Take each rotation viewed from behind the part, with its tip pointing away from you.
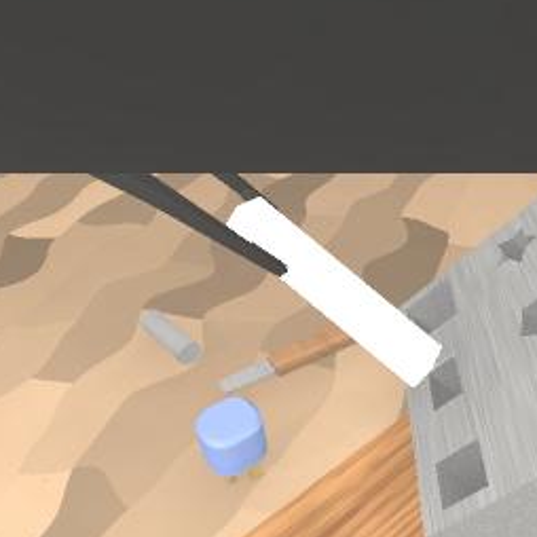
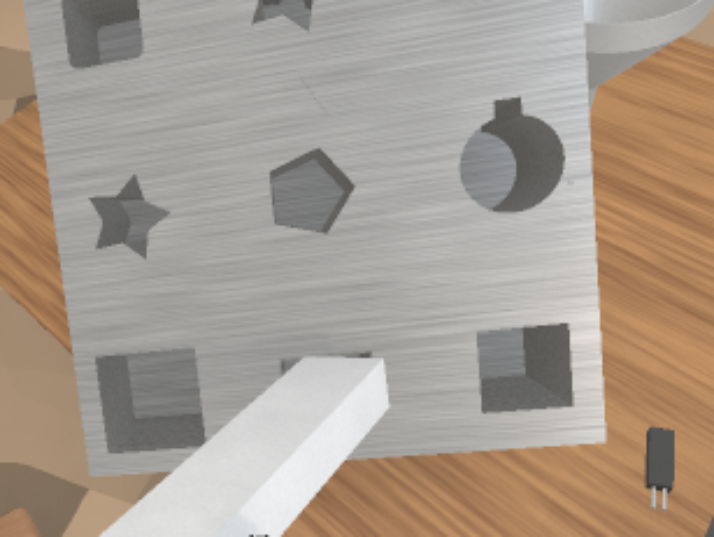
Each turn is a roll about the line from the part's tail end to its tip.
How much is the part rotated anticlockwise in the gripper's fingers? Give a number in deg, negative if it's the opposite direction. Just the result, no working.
6.1
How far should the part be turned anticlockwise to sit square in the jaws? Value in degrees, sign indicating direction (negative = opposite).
-6.1
